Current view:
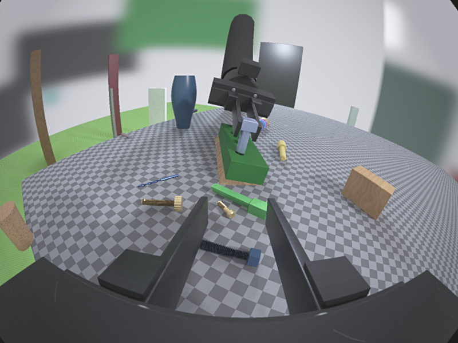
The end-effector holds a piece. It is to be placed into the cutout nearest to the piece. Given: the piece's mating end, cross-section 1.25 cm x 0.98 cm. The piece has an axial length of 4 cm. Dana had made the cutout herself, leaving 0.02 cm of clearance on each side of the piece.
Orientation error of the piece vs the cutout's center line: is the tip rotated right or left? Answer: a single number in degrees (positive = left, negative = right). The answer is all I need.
-2
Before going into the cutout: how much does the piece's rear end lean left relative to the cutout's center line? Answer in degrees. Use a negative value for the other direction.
2
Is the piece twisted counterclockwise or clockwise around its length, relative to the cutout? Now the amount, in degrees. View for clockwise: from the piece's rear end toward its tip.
Hard to tell from this view: somewhere between 13° clockwise and 31° counterclockwise. I'd look again from closer, or from another side.
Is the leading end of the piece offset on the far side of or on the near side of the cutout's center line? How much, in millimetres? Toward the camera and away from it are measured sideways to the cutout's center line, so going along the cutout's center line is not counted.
Hard to tell from this view: somewhere between 4.0 mm to the near side and 10.0 mm to the far side. I'd look again from closer, or from another side.
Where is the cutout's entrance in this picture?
[240, 153]
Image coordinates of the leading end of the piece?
[241, 151]
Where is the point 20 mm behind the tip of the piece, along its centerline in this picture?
[245, 135]
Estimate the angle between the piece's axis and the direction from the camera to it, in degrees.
69°
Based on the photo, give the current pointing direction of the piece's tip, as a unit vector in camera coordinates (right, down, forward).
[-0.21, 0.86, 0.47]
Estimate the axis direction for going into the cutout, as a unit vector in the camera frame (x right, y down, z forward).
[-0.25, 0.85, 0.47]
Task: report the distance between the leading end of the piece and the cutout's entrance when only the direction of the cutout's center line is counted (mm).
2.0 mm
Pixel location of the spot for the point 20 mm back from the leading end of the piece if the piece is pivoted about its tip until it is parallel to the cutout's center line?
[245, 135]
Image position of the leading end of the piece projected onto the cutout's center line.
[240, 151]
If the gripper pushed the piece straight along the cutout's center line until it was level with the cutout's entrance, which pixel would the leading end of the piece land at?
[240, 152]
